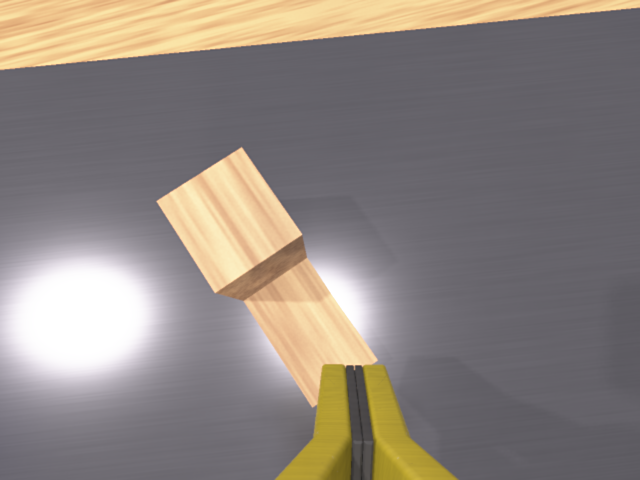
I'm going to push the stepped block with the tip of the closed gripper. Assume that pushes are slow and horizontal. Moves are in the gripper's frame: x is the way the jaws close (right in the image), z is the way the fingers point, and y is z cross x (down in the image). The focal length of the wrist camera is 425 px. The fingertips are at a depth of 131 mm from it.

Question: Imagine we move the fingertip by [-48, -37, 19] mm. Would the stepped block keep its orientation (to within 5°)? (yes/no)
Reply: no

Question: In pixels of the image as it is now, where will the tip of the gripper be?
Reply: [207, 254]

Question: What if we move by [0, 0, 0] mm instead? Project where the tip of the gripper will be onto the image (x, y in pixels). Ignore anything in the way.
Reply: [354, 388]

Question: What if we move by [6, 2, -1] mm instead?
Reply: [372, 395]
